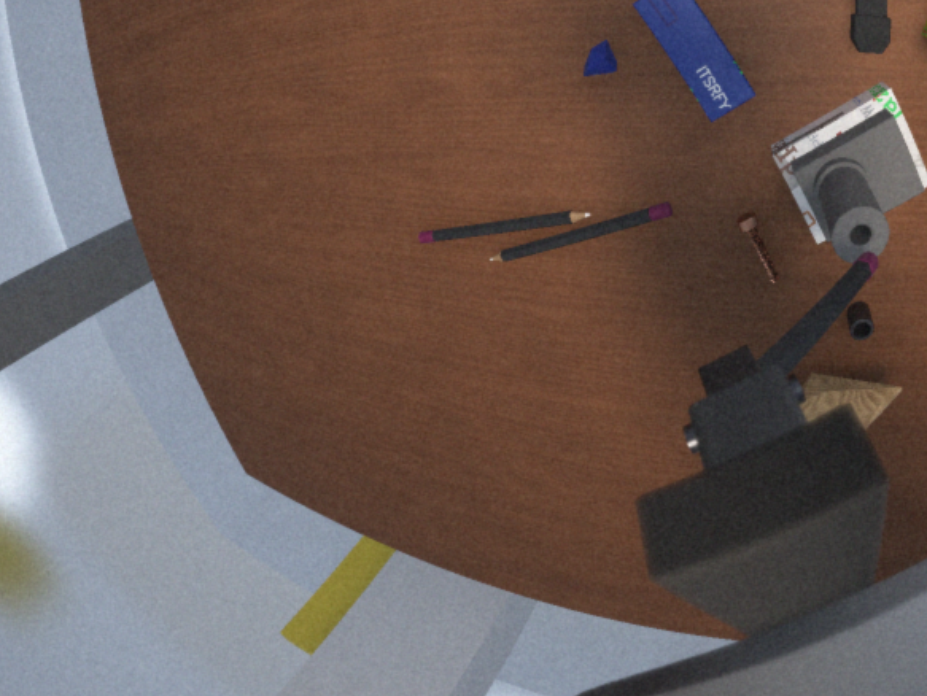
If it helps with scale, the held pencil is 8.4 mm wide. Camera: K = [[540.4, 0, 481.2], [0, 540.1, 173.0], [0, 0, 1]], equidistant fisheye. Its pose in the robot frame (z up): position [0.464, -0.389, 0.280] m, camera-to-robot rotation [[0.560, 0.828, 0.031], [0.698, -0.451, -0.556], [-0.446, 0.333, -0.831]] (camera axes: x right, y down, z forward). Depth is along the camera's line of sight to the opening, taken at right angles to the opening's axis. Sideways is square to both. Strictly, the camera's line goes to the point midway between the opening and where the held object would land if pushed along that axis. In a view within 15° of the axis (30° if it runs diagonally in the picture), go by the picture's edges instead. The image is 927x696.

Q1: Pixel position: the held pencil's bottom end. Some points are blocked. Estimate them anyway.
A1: (868, 262)
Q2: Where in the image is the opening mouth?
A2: (861, 236)
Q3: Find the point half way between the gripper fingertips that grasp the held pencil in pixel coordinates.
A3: (738, 392)
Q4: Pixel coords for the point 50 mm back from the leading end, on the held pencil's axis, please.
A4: (830, 306)
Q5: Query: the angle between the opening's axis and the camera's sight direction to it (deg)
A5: 28.2°
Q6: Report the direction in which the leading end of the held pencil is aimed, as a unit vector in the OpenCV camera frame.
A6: [0.80, -0.11, 0.59]
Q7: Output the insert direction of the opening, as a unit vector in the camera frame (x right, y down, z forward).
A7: [0.45, -0.33, 0.83]
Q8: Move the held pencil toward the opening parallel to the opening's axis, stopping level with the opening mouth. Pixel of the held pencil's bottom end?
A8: (863, 247)
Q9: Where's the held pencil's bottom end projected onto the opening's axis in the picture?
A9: (866, 251)
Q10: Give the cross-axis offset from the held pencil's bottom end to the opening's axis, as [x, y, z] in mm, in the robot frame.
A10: [-4.6, 0.8, 0.0]
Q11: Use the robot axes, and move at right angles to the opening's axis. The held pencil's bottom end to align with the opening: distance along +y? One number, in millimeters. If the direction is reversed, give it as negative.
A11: 0.8
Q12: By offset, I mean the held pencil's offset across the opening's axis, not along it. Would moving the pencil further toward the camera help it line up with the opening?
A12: Yes
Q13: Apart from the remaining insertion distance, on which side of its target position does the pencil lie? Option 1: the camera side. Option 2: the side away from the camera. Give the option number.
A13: 2
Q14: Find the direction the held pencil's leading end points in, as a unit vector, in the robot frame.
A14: [0.37, 0.28, -0.89]
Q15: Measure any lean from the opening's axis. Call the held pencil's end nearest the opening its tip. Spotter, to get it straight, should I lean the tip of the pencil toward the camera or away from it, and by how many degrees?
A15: Toward the camera, 21.9°
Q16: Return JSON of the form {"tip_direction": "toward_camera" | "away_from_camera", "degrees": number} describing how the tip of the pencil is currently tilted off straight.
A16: {"tip_direction": "away_from_camera", "degrees": 21.9}
